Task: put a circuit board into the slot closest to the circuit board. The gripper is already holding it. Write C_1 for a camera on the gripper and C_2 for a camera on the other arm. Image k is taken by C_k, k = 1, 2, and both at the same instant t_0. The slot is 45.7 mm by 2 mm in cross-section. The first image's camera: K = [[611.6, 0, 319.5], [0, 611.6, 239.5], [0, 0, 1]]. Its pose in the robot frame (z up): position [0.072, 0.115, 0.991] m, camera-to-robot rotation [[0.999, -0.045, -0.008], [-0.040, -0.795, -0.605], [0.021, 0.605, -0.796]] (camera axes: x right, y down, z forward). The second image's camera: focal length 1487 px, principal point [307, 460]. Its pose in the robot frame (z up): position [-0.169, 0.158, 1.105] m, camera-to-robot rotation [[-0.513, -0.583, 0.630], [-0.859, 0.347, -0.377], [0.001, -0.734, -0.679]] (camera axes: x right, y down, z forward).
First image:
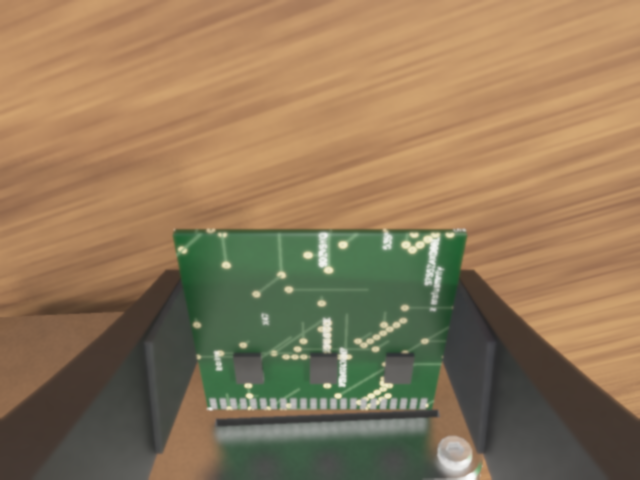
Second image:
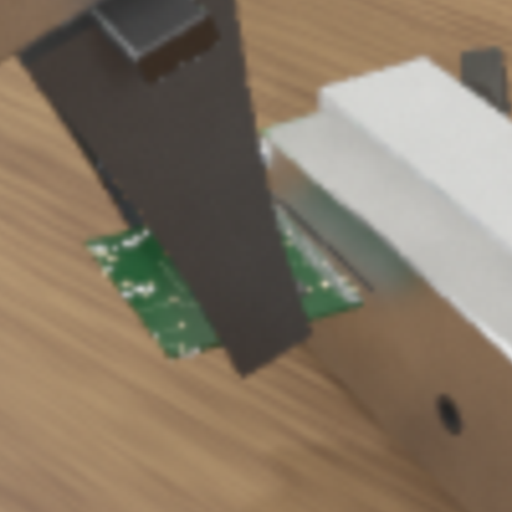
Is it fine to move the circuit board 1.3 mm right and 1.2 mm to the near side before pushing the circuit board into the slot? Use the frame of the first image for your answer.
No. Tilt the circuit board's tail end 2° left and 3° to the far side, pivoting on its leading end. Then make that move, and push it straight in.
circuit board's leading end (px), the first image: [320, 406]
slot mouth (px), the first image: [327, 417]
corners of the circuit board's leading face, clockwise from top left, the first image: [210, 403], [429, 403], [430, 410], [209, 410]
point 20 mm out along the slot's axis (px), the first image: [323, 350]
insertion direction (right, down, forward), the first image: [0.04, 0.80, 0.60]
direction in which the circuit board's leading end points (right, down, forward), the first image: [0.00, 0.76, 0.65]
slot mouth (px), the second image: [319, 238]
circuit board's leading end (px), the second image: [314, 248]
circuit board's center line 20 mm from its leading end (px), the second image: [234, 269]
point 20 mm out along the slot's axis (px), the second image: [241, 265]
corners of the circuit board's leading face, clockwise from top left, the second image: [268, 196], [364, 299], [363, 305], [268, 202]
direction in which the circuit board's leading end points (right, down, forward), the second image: [0.88, -0.28, 0.39]
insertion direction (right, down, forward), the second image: [0.86, -0.35, 0.38]
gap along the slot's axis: 2.1 mm
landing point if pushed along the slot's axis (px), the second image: [322, 246]
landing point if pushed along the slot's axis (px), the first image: [320, 413]
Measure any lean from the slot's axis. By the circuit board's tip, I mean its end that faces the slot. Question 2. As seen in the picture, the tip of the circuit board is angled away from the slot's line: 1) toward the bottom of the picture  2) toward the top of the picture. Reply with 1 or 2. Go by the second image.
1
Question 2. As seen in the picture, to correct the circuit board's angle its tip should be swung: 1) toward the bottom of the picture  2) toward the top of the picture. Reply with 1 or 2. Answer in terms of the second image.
2
